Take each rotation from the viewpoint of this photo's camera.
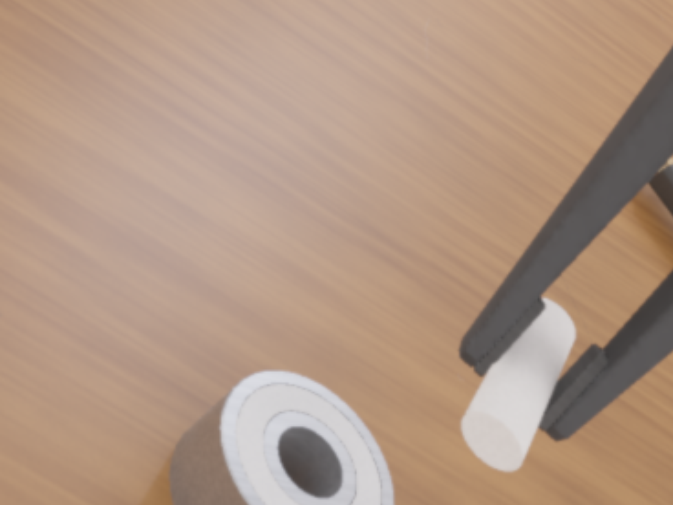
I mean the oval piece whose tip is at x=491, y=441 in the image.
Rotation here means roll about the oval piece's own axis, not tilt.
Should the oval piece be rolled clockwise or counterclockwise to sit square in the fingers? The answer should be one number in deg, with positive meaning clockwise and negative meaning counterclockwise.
-4
